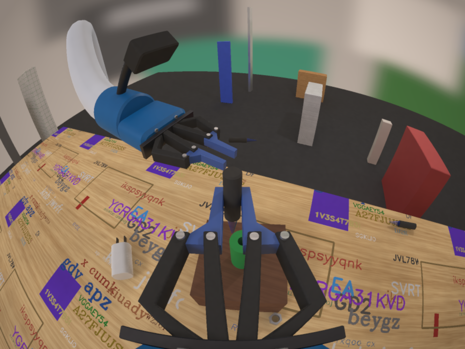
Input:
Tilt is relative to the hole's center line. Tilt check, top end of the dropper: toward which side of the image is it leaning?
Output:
Right
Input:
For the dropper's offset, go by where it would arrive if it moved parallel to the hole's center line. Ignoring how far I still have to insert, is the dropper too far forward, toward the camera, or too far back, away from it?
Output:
It's too far forward.
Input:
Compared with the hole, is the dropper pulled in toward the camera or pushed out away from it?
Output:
Pulled in
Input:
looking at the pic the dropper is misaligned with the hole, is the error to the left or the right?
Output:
to the left
